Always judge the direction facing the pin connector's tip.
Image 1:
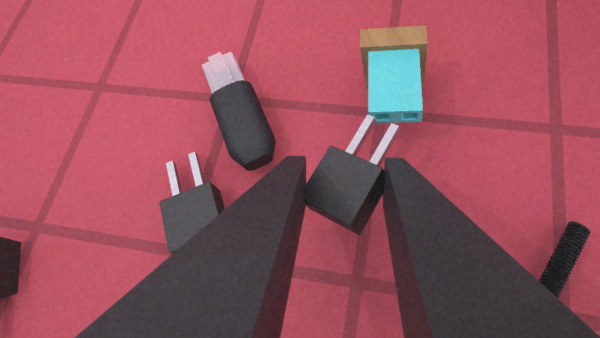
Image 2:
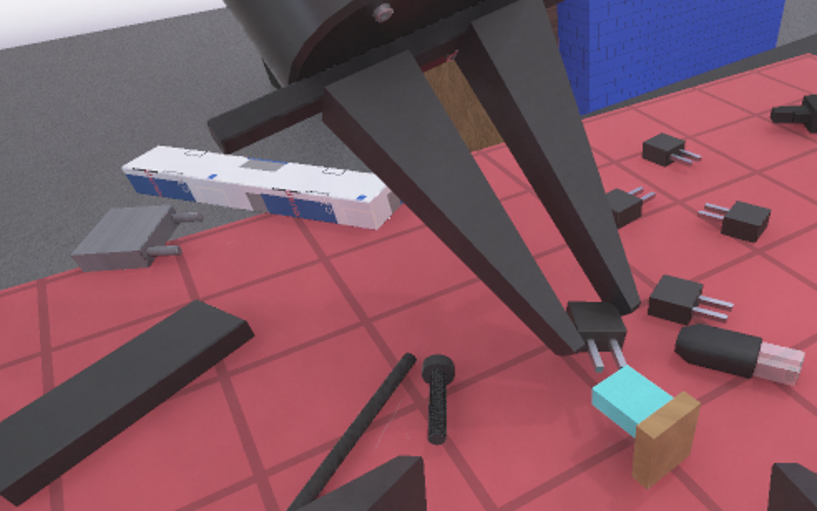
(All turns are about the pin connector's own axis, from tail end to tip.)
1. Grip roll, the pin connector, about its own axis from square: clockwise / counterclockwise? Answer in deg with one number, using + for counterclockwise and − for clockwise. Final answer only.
-20
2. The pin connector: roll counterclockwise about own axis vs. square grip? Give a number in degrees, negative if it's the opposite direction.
-20
